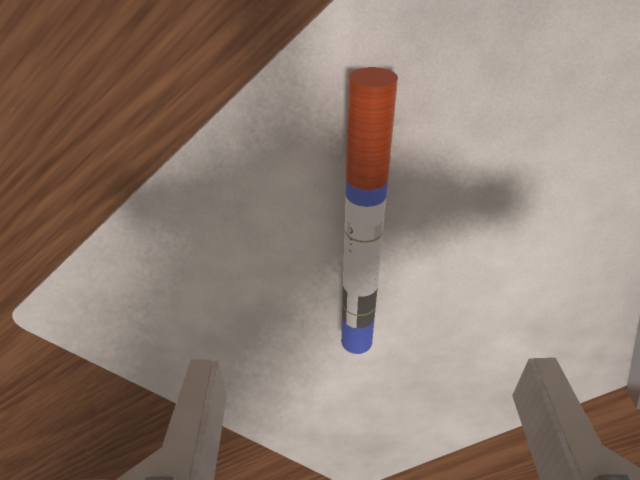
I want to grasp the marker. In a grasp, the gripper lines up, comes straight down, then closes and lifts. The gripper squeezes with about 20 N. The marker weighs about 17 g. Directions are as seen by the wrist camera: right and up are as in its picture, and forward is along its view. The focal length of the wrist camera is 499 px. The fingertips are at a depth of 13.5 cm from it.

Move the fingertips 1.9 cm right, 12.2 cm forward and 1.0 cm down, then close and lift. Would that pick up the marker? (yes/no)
yes

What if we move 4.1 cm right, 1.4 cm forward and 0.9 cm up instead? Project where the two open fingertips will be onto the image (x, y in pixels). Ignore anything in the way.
[368, 336] and [638, 335]

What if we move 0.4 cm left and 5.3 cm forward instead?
[241, 339] and [453, 338]
